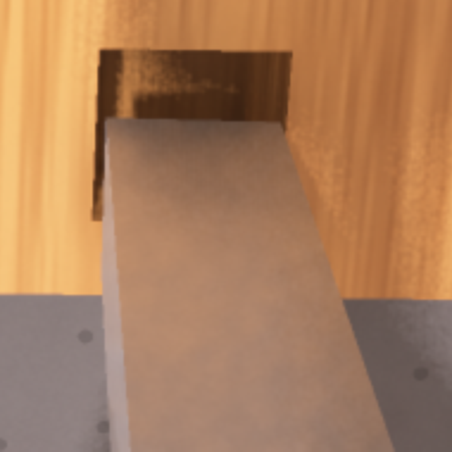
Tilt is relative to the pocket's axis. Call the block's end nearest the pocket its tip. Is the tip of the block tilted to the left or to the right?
The tip is tilted to the right.
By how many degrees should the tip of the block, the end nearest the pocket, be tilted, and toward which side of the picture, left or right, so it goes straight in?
2° to the left
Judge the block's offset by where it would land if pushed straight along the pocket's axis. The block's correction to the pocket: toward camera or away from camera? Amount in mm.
Toward camera, 5.0 mm.
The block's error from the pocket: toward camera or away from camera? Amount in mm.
Away from camera, 5.0 mm.
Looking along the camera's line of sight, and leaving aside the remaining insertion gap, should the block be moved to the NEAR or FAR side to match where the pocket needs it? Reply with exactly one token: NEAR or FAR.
NEAR
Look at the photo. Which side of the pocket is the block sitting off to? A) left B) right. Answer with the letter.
A
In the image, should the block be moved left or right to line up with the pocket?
Right
